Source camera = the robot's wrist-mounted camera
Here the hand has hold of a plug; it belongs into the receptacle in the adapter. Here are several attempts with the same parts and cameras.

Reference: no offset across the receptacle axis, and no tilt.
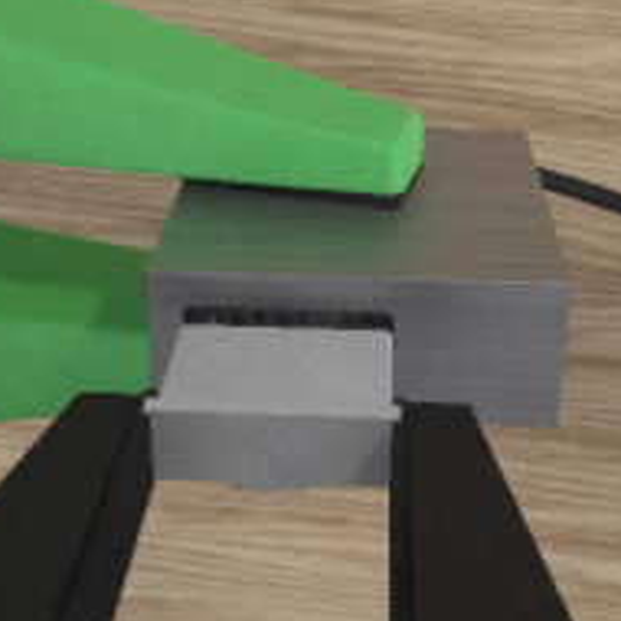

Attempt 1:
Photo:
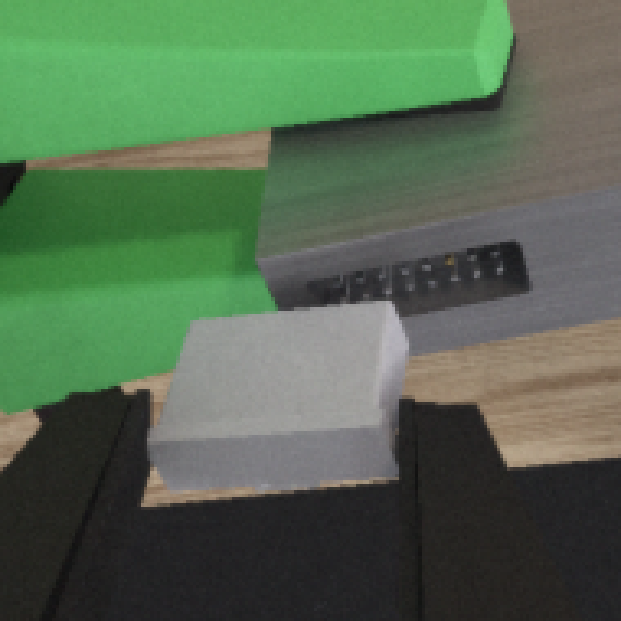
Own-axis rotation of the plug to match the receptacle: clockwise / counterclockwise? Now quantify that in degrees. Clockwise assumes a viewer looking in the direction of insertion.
0°

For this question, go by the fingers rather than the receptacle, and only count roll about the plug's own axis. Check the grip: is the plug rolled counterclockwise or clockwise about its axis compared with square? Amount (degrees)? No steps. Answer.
17° counterclockwise

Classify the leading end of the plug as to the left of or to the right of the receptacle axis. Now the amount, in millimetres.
12.8 mm left

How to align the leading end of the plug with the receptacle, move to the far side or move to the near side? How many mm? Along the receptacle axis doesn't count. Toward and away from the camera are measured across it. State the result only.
4.3 mm to the near side

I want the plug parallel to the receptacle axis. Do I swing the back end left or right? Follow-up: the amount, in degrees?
6° right

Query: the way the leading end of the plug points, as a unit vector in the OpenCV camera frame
[0.12, -0.61, 0.78]

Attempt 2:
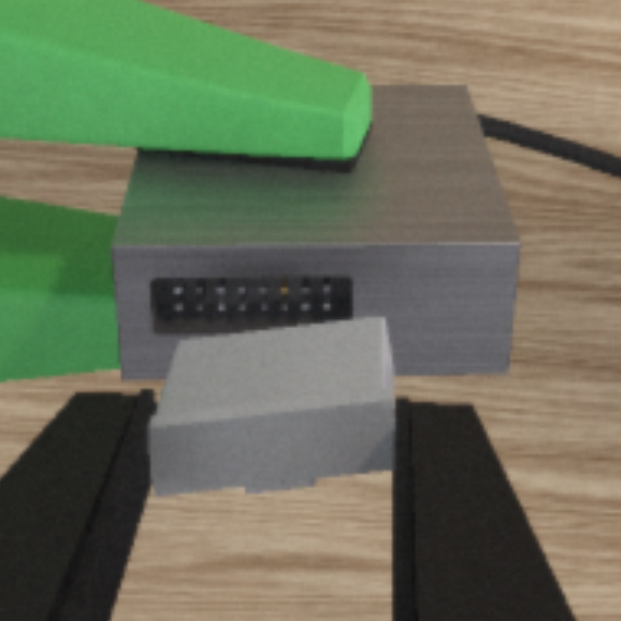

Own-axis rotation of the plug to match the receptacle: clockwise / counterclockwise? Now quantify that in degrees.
10° clockwise

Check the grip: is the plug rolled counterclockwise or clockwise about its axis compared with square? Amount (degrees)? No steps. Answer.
10° counterclockwise

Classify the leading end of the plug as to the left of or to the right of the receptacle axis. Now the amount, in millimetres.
4.0 mm right

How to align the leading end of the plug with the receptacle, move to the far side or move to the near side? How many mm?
0.0 mm

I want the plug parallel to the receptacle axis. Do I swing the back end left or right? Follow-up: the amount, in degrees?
5° right

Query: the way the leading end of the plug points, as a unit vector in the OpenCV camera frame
[0.02, -0.35, 0.94]

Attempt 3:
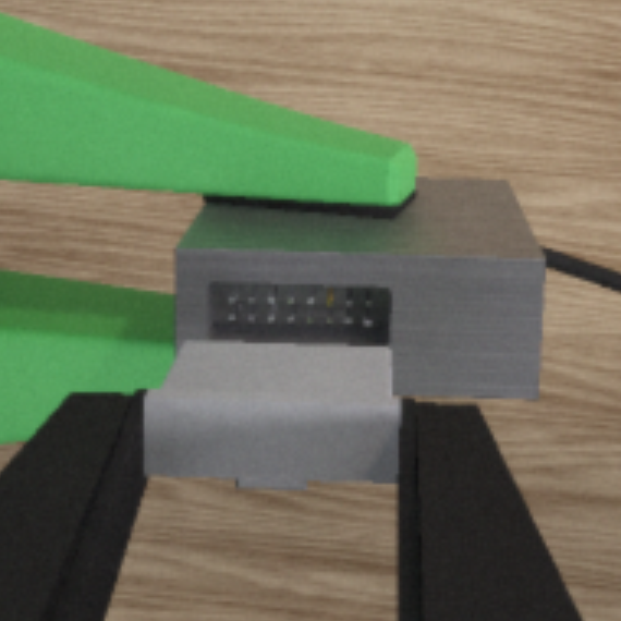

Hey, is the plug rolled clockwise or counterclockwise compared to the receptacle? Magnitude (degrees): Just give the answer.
0°

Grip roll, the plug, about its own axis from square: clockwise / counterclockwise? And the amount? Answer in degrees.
0°

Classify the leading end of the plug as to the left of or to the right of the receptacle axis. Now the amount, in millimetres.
0.0 mm

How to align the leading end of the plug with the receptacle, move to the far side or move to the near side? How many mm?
0.1 mm to the near side

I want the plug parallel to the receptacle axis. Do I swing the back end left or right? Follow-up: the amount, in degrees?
0°

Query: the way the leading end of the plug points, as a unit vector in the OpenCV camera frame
[0.01, -0.16, 0.99]

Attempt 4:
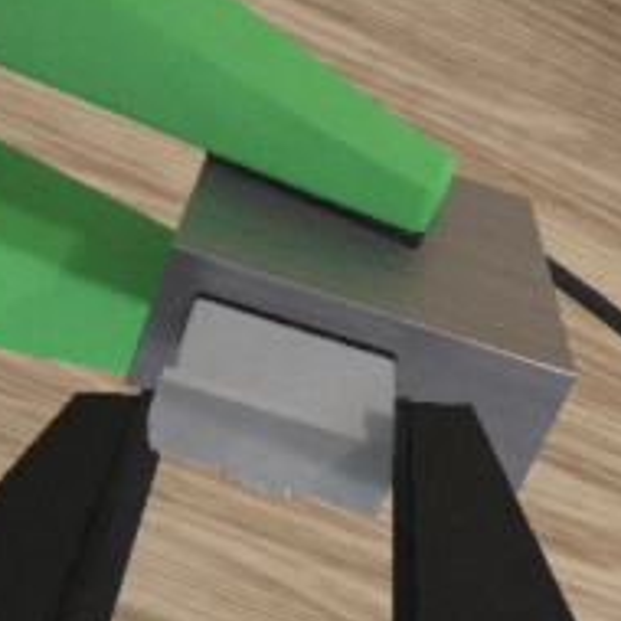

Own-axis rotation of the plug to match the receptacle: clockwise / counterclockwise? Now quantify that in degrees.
0°

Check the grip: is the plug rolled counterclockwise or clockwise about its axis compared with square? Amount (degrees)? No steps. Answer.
18° clockwise

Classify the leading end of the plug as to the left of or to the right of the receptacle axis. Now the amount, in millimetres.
0.0 mm

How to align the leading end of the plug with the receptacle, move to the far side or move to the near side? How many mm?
0.1 mm to the near side

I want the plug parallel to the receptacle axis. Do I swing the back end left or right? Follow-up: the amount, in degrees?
0°

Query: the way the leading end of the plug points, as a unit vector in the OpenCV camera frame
[0.02, -0.35, 0.94]

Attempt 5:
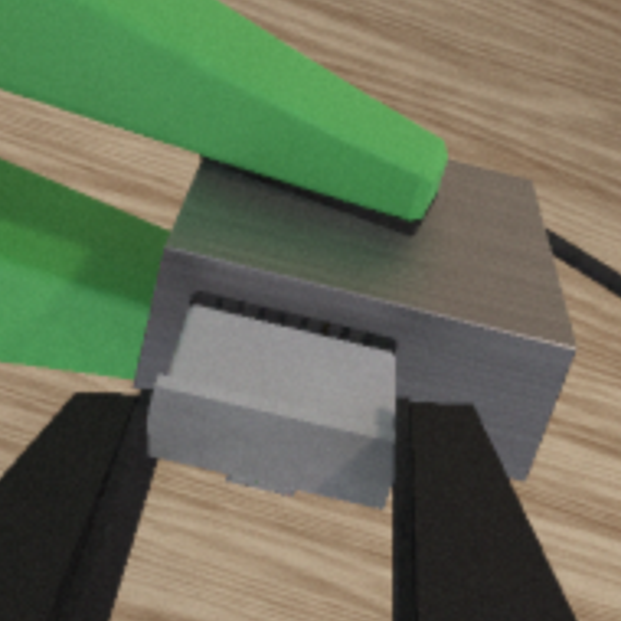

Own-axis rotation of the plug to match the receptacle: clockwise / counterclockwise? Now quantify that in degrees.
0°

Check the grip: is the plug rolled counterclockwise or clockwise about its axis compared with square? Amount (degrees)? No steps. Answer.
14° clockwise

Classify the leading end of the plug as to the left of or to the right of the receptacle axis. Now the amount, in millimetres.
0.0 mm

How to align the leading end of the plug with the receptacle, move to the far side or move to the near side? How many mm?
0.0 mm

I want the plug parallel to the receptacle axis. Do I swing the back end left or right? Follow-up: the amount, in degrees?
0°

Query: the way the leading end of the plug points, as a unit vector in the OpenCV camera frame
[0.02, -0.35, 0.94]

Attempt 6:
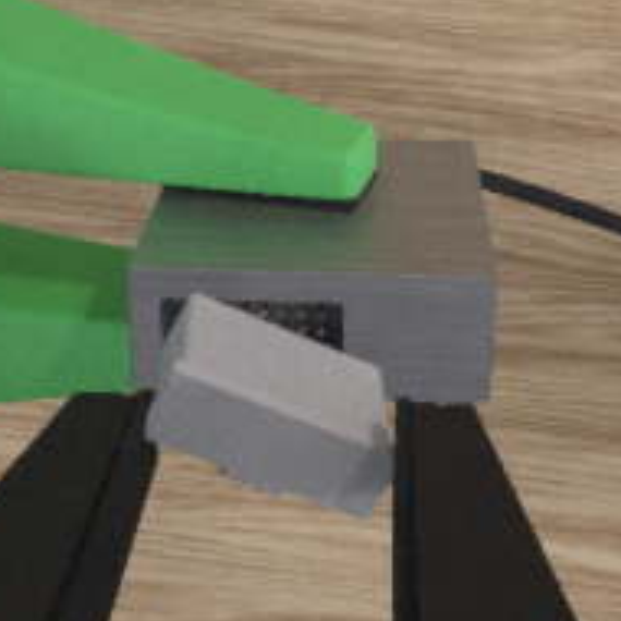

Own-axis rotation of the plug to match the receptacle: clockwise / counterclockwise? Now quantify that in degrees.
27° counterclockwise

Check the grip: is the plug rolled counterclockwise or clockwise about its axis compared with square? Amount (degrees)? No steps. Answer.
27° clockwise

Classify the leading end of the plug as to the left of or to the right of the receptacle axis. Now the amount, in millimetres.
3.2 mm right

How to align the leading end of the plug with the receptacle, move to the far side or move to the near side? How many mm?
9.2 mm to the far side

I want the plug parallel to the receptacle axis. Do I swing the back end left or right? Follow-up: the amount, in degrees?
6° left

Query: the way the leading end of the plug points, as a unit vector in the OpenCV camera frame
[-0.08, -0.34, 0.93]

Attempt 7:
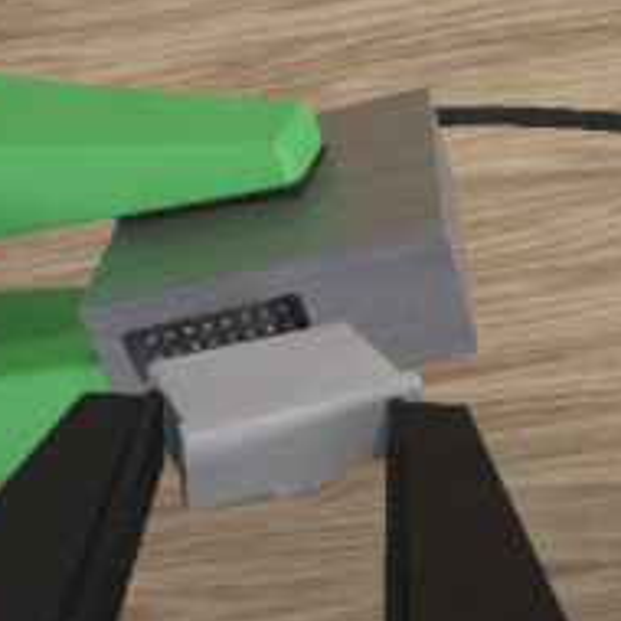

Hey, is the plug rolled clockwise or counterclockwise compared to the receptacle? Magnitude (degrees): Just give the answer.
17° clockwise

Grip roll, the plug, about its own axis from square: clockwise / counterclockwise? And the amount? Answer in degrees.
2° counterclockwise

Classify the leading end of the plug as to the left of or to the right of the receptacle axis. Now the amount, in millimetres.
4.6 mm right

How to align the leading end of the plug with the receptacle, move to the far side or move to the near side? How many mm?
8.5 mm to the far side

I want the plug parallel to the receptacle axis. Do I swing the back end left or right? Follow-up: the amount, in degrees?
24° left

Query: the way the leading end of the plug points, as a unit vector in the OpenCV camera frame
[-0.43, -0.23, 0.87]
